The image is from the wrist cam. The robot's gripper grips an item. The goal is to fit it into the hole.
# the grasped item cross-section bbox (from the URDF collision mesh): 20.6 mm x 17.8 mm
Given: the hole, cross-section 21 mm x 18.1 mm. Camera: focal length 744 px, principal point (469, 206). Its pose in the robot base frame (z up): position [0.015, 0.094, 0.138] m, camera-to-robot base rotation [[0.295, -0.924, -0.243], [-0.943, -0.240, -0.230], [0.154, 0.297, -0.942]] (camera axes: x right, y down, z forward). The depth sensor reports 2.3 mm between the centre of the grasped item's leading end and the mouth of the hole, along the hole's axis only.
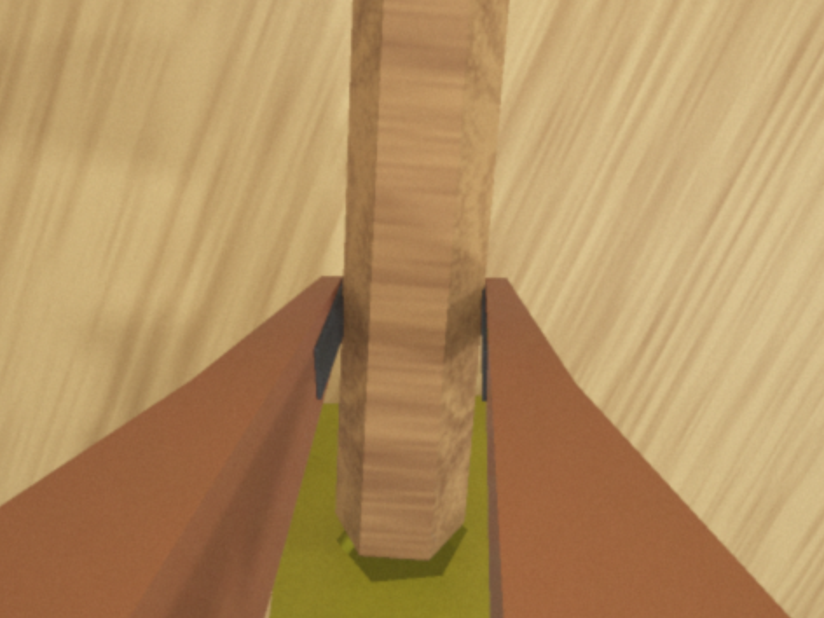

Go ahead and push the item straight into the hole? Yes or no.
No. Tilt the item's tail end 2 deg to the left, pivoting on its tip. Twist it 9 deg anticlockwise, as seen from its tail end. Shift the item 1 mm to the right and 1 mm nearer to the camera. Then slide it straight in.
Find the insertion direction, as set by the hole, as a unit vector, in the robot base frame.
[-0.96, -0.26, 0.00]
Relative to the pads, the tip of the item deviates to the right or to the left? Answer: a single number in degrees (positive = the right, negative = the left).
-4
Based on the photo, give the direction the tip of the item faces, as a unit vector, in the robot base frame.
[-0.97, -0.22, 0.03]
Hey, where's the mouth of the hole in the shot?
(402, 535)
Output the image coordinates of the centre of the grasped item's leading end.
(399, 519)
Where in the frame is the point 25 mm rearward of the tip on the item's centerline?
(408, 378)
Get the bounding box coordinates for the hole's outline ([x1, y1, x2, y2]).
[340, 495, 464, 581]
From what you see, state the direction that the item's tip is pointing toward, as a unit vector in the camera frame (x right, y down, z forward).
[-0.08, 0.96, 0.26]
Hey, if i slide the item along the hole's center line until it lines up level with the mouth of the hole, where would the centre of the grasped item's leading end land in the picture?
(399, 531)
